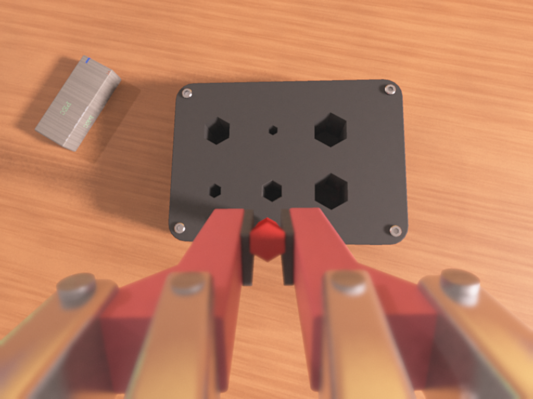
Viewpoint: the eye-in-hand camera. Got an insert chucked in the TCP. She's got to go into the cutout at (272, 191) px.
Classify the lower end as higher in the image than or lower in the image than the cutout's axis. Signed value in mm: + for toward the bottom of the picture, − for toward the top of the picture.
+15.2
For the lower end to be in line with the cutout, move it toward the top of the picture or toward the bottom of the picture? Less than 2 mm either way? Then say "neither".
Up
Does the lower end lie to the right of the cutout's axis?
No
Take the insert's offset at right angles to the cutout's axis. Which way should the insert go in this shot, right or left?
It should go right.
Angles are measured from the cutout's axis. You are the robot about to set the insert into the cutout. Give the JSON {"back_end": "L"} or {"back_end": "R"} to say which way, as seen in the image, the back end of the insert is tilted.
{"back_end": "R"}
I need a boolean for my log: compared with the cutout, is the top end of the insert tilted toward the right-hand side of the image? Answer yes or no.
yes
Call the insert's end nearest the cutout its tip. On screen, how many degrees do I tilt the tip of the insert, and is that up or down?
6°, down
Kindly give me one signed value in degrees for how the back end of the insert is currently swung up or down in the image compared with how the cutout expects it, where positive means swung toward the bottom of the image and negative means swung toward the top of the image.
+6°
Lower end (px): (267, 227)
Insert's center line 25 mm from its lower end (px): (267, 230)
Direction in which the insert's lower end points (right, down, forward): [0.00, 0.04, 1.00]
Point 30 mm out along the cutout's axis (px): (266, 175)
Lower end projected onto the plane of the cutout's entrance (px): (267, 227)
